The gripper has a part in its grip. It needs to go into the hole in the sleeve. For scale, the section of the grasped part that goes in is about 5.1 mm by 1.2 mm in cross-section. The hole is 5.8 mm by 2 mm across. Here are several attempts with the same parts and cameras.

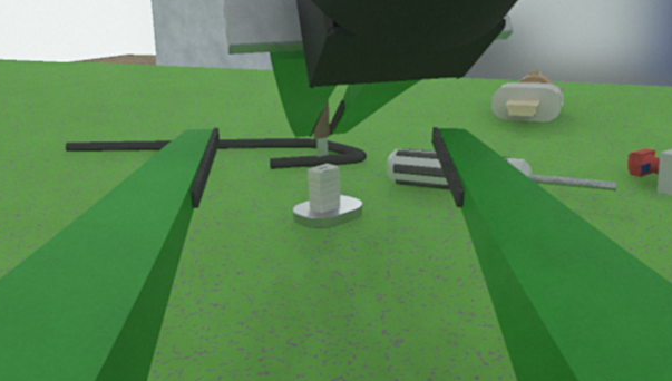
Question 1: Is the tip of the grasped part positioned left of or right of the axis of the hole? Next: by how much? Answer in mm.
0.3 mm left
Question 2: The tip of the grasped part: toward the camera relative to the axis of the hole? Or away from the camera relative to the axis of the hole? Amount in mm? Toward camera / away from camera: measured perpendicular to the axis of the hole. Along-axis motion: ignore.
0.1 mm away
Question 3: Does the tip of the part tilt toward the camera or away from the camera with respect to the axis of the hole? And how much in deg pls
0 degrees
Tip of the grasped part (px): (322, 155)
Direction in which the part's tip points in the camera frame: [0.04, 0.98, 0.22]
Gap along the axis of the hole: 5.8 mm

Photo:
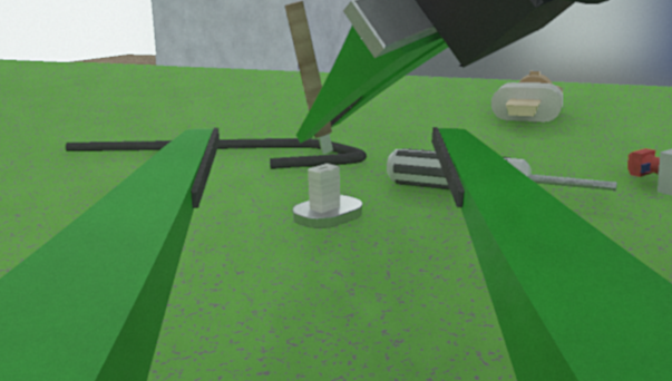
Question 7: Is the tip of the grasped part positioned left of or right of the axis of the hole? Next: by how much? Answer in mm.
2.0 mm right
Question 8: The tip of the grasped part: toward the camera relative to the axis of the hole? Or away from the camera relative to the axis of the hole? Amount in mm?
2.1 mm toward
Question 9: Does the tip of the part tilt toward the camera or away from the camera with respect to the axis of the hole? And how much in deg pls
4 degrees away
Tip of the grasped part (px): (327, 152)
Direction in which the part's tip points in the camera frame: [0.21, 0.93, 0.28]
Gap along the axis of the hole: 7.7 mm

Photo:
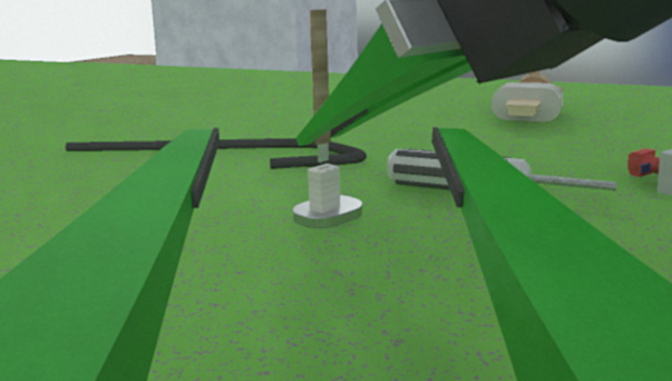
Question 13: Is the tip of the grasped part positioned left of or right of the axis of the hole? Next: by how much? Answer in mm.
0.0 mm
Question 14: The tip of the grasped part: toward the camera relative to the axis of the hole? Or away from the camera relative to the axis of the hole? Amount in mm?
0.0 mm
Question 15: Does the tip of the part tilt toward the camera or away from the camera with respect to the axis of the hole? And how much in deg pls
0 degrees
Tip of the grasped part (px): (323, 160)
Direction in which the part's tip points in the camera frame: [0.04, 0.98, 0.21]
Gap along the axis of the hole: 3.2 mm

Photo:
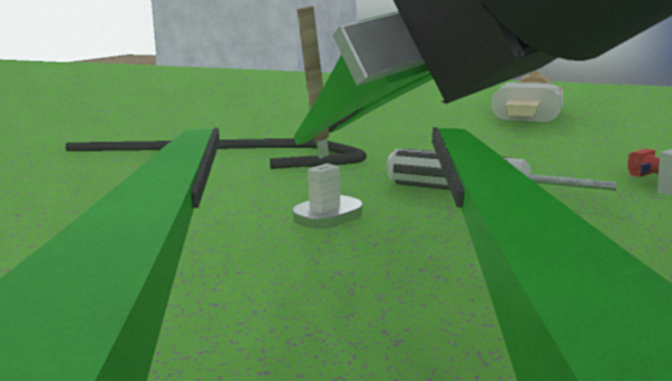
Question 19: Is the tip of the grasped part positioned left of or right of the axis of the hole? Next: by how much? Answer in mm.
0.2 mm right
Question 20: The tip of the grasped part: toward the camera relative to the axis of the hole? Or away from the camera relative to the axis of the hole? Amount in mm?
1.3 mm away
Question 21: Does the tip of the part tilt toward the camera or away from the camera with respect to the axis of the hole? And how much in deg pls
6 degrees away
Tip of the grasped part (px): (323, 156)
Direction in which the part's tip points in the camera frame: [0.12, 0.94, 0.31]
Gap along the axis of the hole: 4.9 mm
